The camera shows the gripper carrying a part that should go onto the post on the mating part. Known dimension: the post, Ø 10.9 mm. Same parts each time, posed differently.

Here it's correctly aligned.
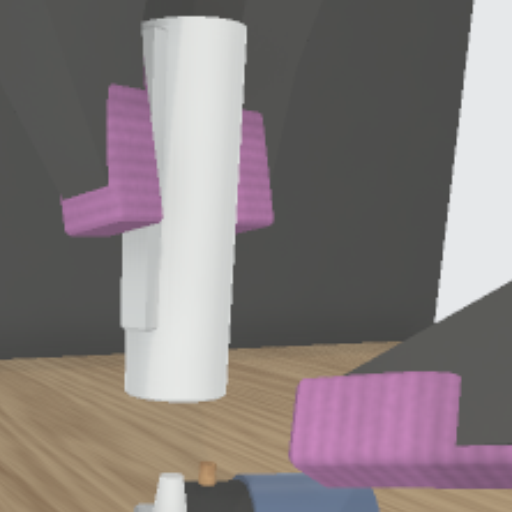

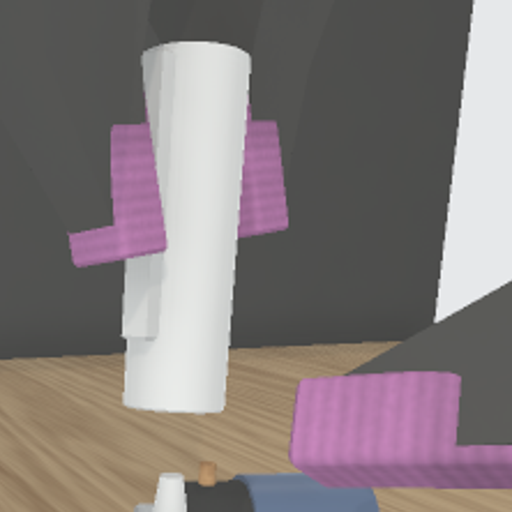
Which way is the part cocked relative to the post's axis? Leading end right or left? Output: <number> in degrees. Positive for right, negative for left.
-1

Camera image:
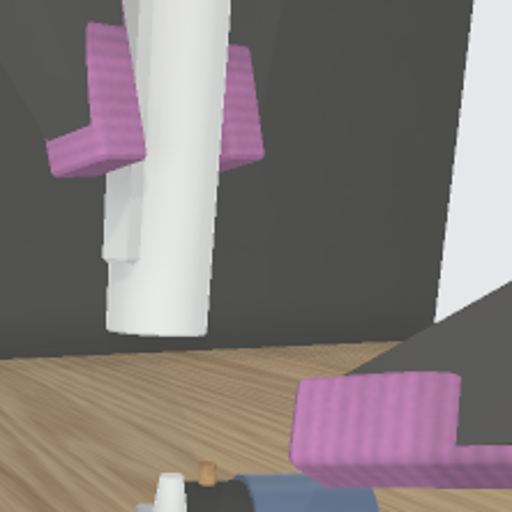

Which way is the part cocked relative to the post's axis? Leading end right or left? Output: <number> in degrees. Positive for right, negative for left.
-1

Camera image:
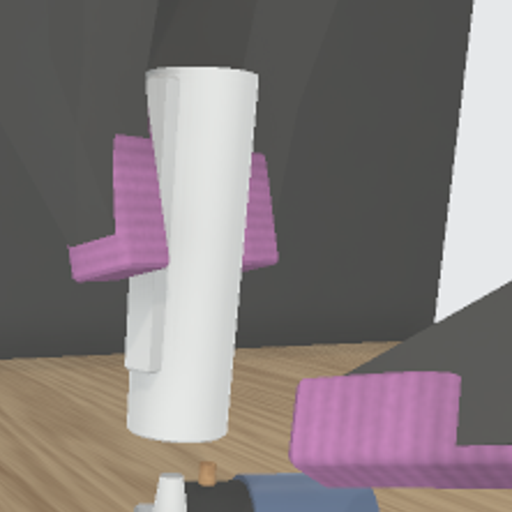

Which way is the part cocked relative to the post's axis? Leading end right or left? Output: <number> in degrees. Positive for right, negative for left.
-2

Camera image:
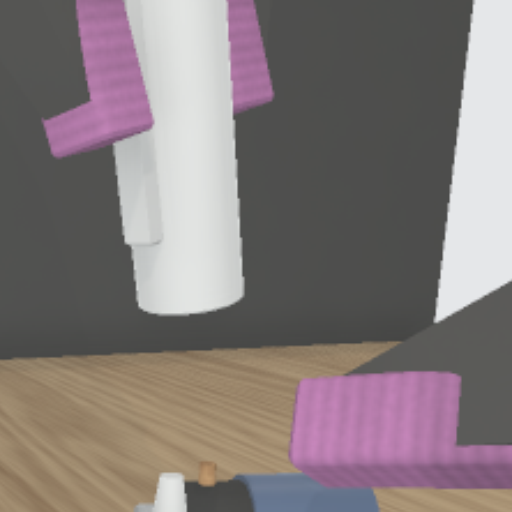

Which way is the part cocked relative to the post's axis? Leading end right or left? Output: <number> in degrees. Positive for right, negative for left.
+7

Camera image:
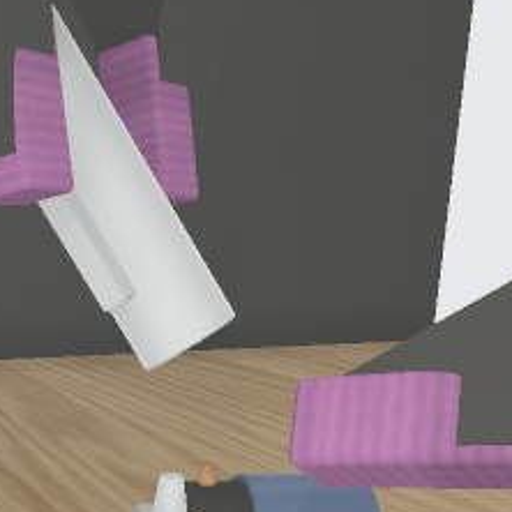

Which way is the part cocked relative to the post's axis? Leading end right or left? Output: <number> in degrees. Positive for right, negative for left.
+33

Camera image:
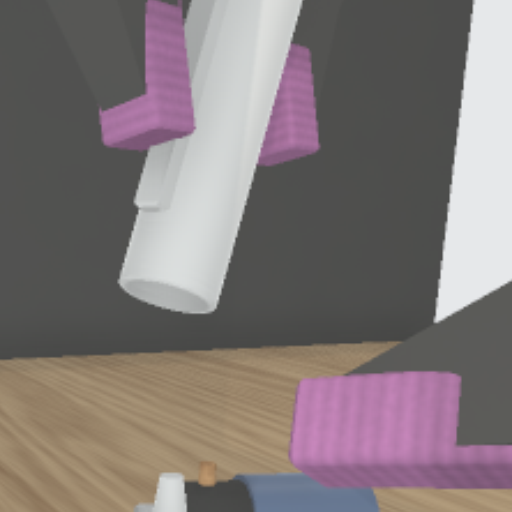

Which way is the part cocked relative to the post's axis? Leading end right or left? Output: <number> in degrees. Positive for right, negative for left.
-13

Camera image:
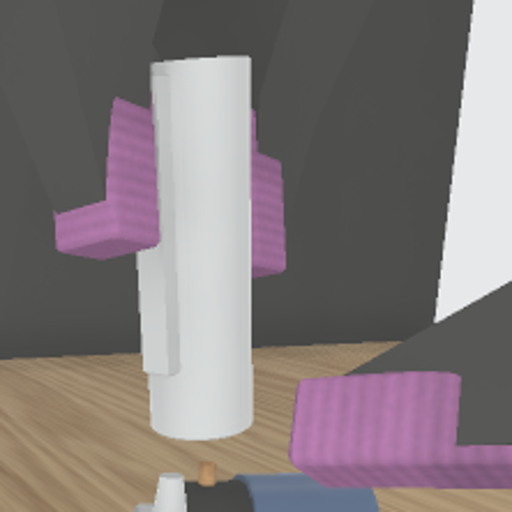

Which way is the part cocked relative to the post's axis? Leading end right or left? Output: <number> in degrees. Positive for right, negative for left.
+4
